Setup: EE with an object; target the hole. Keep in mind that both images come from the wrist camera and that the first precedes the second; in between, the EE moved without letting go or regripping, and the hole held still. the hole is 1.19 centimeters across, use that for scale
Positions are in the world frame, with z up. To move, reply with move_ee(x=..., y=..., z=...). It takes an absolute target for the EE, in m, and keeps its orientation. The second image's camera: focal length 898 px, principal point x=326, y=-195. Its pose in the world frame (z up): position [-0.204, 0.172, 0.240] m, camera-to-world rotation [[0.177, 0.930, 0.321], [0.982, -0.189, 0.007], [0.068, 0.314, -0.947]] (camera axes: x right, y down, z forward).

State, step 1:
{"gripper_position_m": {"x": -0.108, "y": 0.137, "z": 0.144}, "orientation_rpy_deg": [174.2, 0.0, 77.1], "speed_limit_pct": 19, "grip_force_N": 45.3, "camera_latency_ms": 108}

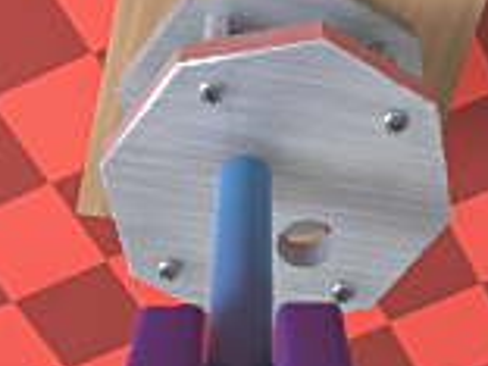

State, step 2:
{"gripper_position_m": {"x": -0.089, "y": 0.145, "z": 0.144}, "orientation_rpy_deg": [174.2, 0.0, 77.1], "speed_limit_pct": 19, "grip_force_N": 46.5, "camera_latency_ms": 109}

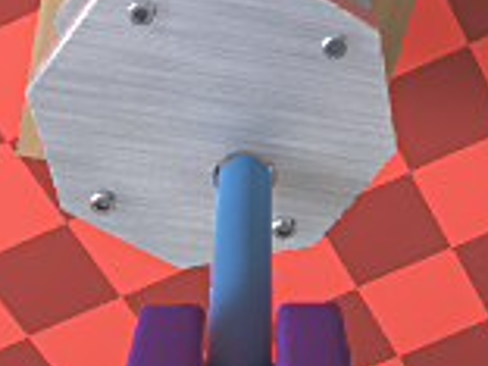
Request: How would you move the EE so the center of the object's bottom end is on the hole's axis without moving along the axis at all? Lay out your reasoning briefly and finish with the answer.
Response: Now at {"x": -0.089, "y": 0.145, "z": 0.144}
Move by {"x": 0.002, "y": 0.000, "z": 0.000}
x: -0.089 + 0.002 = -0.087
y: 0.145 + 0.000 = 0.145
z: 0.144 + 0.000 = 0.144
Answer: move_ee(x=-0.087, y=0.145, z=0.144)
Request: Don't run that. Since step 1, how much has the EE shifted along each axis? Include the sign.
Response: {"x": 0.019, "y": 0.008, "z": 0.000}
